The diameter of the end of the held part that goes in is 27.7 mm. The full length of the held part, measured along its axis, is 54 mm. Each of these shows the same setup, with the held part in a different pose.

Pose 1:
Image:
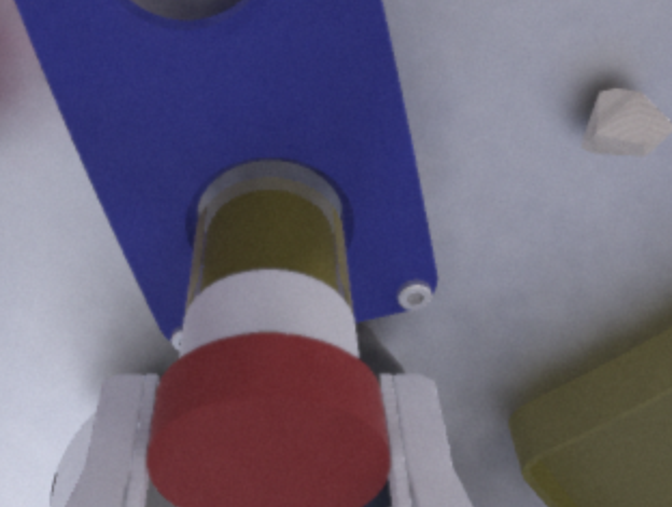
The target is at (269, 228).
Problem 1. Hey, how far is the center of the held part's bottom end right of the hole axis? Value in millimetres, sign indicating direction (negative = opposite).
-0.1
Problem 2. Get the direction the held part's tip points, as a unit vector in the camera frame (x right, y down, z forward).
[0.00, -0.43, 0.90]

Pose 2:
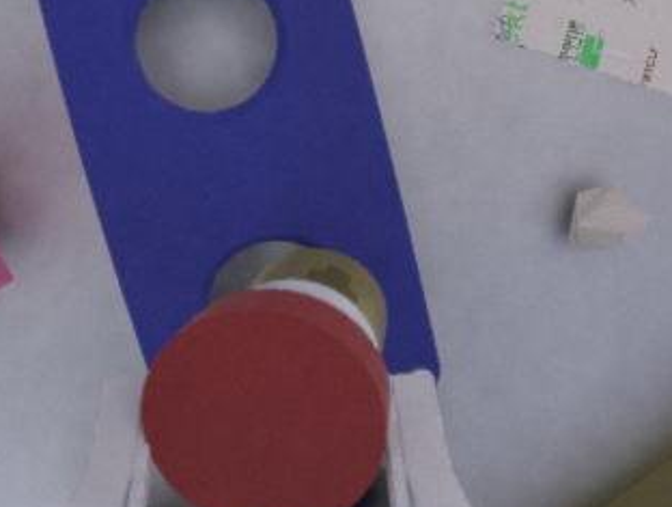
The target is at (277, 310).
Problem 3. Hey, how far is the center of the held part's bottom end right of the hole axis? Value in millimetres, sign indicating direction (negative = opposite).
+7.6
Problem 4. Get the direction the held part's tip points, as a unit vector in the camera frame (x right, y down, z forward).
[0.20, 0.03, 0.98]

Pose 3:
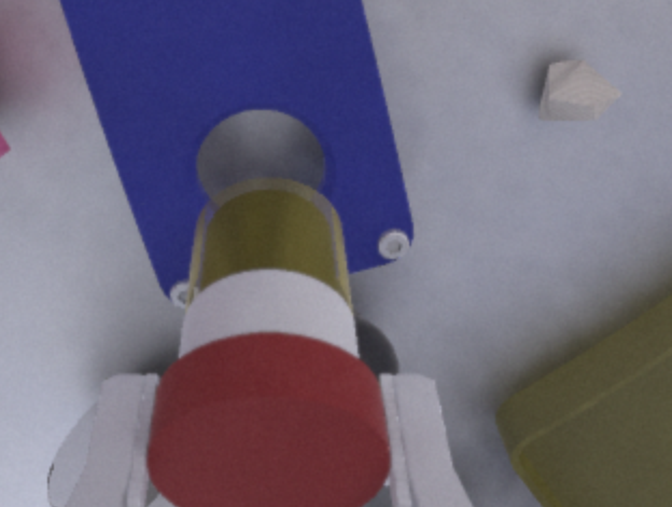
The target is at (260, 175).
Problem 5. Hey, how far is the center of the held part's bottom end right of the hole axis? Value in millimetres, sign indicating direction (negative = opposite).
+1.2
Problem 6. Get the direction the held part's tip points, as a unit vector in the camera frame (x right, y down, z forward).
[0.00, -0.43, 0.90]

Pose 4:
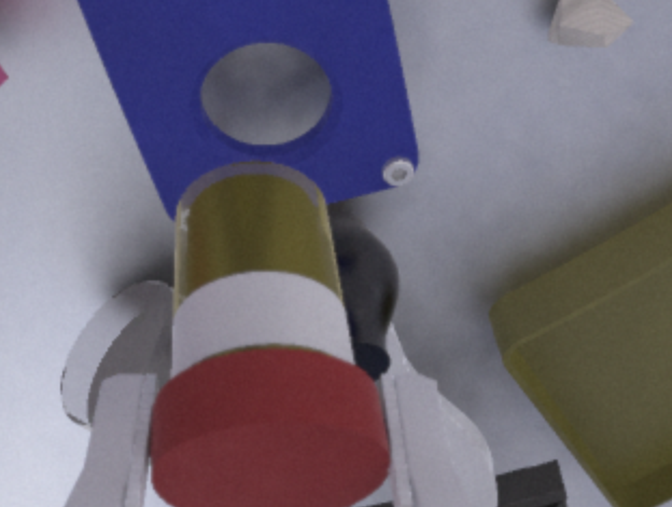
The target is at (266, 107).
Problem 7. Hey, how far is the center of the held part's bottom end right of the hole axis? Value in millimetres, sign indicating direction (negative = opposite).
-3.7
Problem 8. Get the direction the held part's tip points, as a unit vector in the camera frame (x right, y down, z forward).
[-0.07, -0.55, 0.83]

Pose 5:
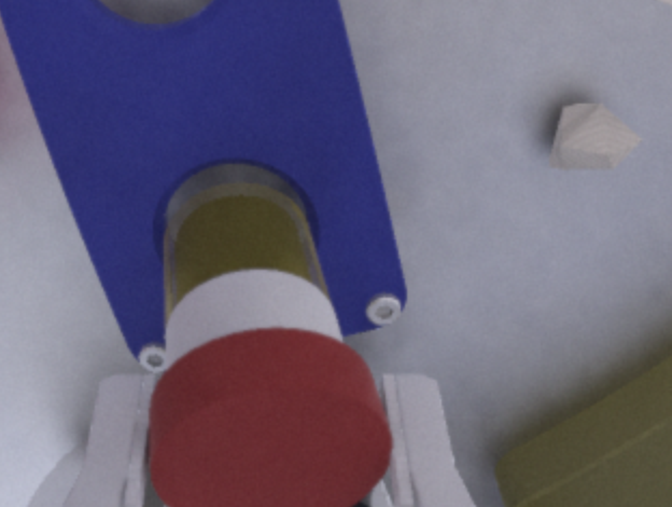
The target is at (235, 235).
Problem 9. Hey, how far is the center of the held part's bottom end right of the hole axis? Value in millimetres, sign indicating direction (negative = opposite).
+0.2
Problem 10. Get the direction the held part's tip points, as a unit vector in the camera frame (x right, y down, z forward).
[-0.13, -0.39, 0.91]

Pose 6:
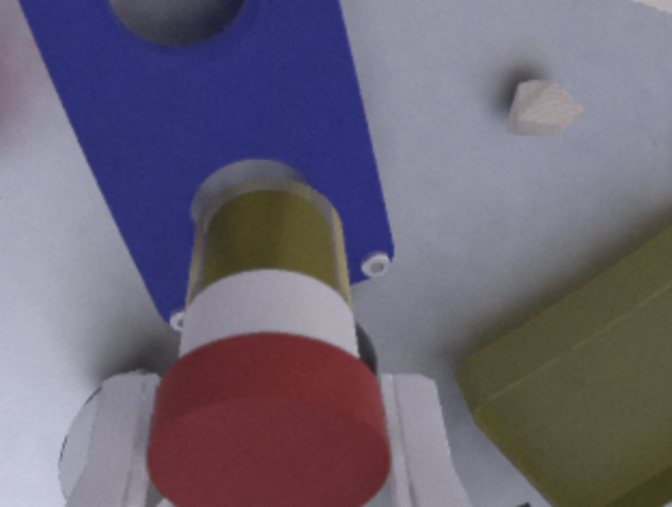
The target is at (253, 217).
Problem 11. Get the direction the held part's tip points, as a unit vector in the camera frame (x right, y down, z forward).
[0.00, -0.43, 0.90]

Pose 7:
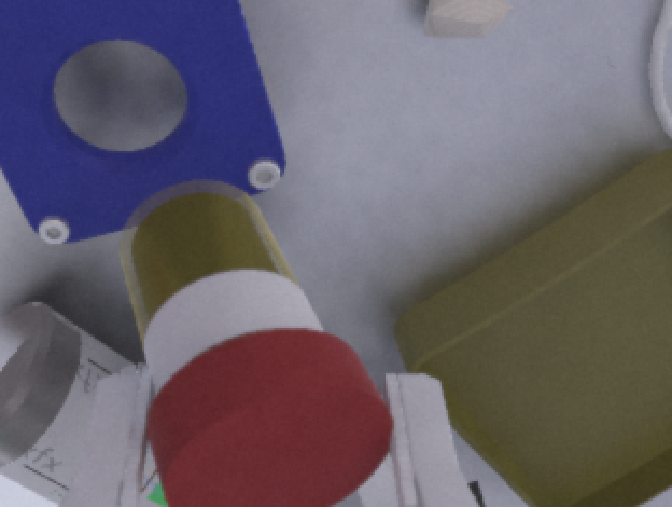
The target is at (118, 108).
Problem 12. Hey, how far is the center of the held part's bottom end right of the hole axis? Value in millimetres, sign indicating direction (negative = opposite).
+15.2
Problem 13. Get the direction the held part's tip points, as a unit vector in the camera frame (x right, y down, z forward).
[-0.30, -0.42, 0.86]

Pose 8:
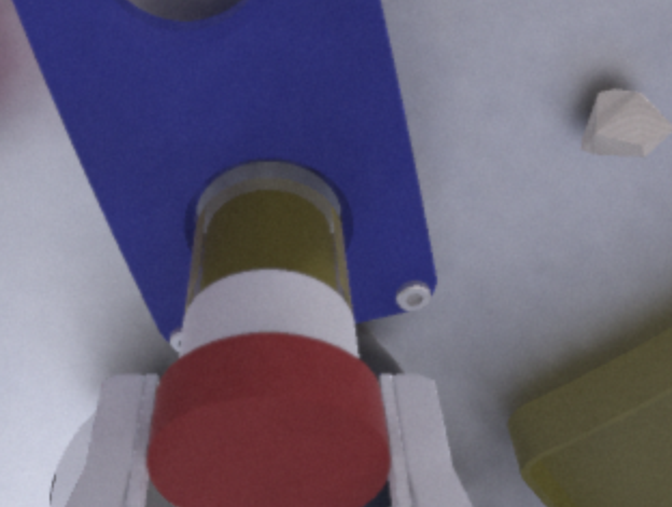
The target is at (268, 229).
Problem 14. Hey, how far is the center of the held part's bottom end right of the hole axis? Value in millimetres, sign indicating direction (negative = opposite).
0.0
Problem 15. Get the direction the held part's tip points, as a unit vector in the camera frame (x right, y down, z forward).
[0.00, -0.43, 0.90]
